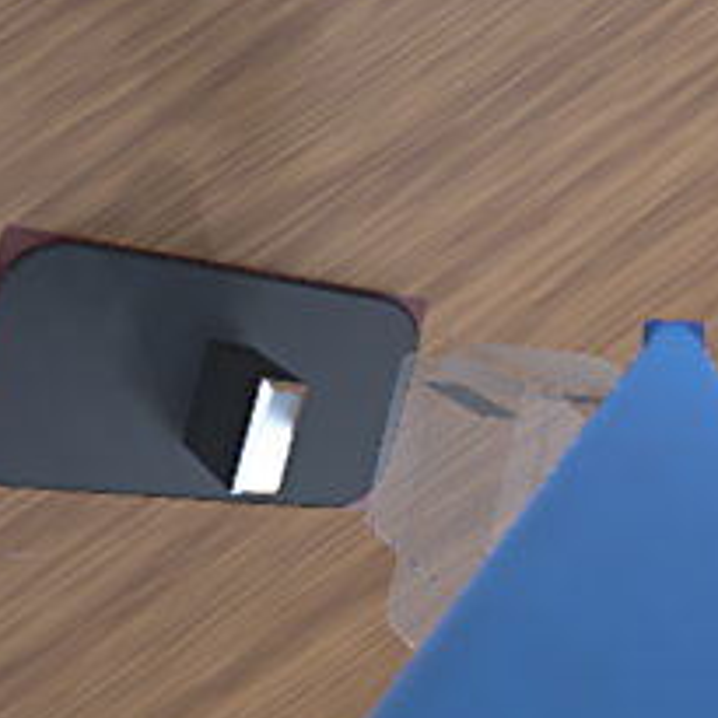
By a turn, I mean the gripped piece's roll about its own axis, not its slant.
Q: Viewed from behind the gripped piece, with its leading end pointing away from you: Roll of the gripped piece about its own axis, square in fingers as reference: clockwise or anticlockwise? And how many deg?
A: clockwise, 18 deg
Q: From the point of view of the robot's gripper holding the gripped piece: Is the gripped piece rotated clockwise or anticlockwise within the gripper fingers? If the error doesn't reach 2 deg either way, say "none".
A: clockwise
